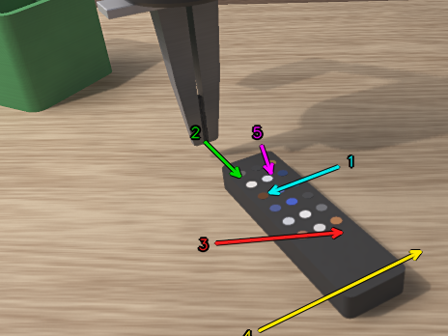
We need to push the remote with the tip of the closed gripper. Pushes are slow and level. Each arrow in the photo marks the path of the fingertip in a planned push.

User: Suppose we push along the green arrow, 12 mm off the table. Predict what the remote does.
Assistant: It slides along with almost no turn.
